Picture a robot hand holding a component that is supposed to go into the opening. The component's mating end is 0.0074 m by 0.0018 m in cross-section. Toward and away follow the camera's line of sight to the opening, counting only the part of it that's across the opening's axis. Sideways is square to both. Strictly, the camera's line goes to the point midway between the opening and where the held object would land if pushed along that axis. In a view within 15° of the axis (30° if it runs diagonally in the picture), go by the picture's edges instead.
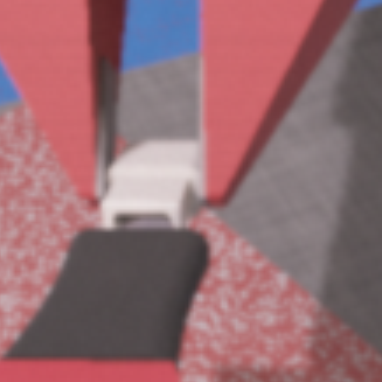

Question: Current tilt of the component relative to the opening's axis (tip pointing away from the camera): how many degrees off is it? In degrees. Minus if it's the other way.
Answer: 0.9
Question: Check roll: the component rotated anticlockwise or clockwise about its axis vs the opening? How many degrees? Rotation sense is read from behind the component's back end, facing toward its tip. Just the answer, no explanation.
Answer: 0.0°
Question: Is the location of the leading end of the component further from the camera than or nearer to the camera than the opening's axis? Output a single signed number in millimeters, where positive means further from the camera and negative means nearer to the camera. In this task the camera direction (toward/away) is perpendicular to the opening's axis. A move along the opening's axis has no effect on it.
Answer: -5.7
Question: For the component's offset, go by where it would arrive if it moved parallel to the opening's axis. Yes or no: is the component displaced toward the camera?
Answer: Yes
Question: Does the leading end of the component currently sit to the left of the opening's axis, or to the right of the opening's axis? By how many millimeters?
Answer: right, 1.5 mm
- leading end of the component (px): x=153, y=222
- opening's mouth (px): x=141, y=221
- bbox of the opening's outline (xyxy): [111, 211, 171, 230]
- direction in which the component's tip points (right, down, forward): [0.01, -0.41, 0.91]
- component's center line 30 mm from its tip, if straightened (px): x=107, y=330
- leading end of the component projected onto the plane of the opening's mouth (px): x=167, y=190
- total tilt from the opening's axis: 0.9°
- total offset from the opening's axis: 5.9 mm
